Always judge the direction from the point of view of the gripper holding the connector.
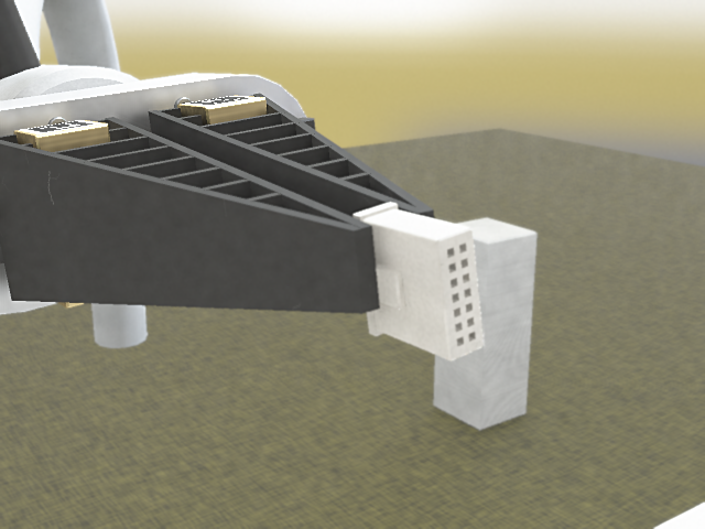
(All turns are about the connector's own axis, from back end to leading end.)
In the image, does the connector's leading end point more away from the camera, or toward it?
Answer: toward
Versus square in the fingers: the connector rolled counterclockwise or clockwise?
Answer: clockwise
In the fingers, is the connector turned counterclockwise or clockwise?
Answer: clockwise
